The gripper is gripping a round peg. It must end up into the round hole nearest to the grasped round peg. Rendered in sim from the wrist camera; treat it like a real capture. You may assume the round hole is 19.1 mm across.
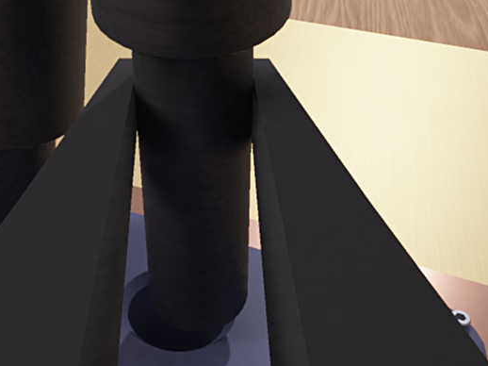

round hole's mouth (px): (177, 306)
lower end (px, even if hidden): (198, 293)
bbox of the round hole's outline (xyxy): [128, 272, 225, 344]
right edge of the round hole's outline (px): (226, 311)
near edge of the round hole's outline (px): (172, 343)
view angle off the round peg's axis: 39°
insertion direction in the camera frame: [-0.09, 0.92, 0.38]
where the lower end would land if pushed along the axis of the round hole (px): (197, 307)

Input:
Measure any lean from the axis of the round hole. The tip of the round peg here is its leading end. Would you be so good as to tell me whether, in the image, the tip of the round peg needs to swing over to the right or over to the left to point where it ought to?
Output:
It needs to swing 5° over to the left.

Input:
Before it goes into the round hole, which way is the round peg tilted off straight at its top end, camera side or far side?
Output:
Camera side
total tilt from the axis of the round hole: 11°
